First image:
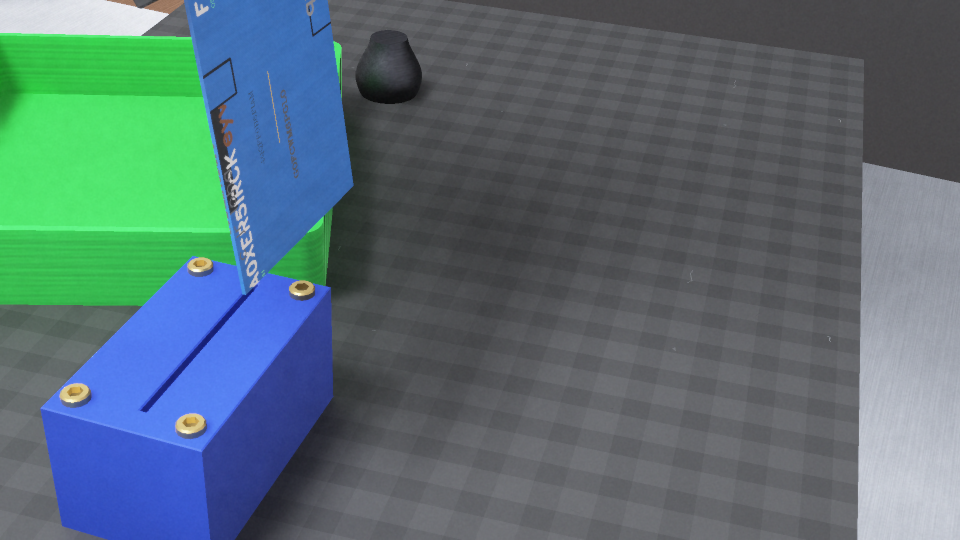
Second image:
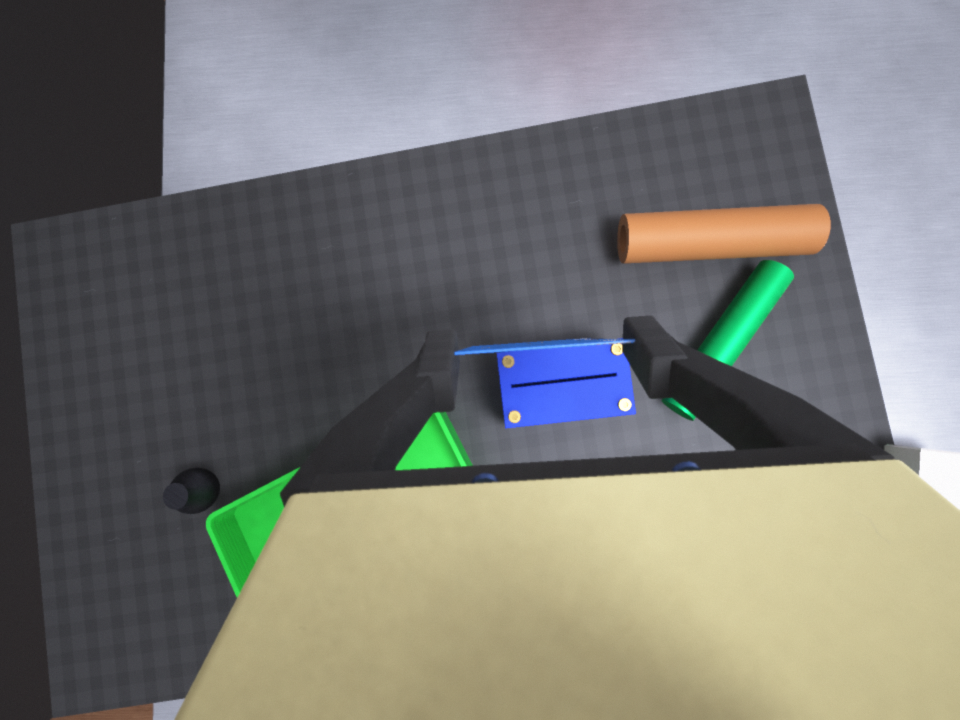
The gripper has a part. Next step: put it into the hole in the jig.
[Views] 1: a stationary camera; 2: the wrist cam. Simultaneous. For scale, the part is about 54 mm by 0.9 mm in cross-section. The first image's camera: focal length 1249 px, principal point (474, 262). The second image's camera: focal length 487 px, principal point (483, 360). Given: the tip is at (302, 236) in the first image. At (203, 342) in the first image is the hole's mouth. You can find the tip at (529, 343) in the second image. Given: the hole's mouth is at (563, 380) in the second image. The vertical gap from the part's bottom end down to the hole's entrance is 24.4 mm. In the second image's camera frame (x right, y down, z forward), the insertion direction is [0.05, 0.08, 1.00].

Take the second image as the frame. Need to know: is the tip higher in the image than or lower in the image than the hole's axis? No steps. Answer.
Higher
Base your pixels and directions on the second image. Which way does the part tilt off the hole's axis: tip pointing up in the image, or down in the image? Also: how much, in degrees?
Up, 7 degrees
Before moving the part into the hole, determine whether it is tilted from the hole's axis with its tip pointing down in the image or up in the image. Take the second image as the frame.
Up
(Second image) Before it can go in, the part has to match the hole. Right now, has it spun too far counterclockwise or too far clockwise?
clockwise
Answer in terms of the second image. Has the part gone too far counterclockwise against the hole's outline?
No
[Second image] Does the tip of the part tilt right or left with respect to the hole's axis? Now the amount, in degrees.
0 degrees
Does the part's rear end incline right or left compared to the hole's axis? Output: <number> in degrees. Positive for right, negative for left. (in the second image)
0
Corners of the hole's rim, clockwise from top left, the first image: (251, 283), (257, 285), (148, 409), (141, 407)
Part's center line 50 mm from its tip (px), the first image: (268, 34)
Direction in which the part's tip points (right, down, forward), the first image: [0.08, 0.86, 0.50]
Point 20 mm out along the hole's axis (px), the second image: (568, 378)
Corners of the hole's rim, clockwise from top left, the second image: (512, 384), (615, 372), (615, 376), (512, 387)
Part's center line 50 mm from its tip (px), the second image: (536, 345)
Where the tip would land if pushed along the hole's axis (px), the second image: (527, 348)
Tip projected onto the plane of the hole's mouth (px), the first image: (305, 321)
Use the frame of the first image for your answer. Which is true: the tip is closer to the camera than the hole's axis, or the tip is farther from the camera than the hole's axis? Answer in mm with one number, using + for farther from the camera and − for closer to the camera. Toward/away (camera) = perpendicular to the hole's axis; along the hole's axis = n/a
5.8
